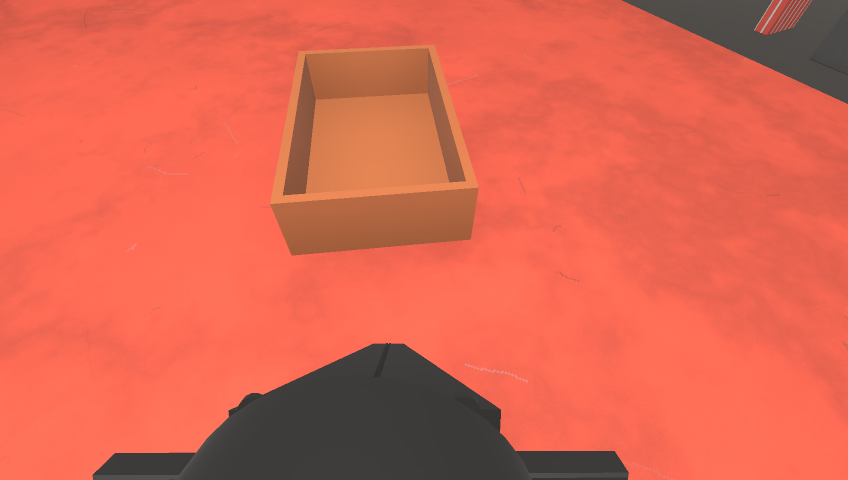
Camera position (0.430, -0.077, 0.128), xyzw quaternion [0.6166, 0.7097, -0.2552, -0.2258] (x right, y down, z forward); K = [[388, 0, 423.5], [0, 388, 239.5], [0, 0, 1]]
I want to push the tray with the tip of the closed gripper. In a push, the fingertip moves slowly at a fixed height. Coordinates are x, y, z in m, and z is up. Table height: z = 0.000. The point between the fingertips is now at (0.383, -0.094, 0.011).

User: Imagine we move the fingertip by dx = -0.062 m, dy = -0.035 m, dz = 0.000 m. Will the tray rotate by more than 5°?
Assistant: Yes.

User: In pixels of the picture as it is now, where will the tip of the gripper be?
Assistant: (335, 208)

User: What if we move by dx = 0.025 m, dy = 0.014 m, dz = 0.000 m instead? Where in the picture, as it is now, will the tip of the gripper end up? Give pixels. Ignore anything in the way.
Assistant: (421, 454)

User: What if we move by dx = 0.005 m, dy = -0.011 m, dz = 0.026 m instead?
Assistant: (335, 331)

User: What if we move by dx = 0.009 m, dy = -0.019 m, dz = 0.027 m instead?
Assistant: (299, 339)
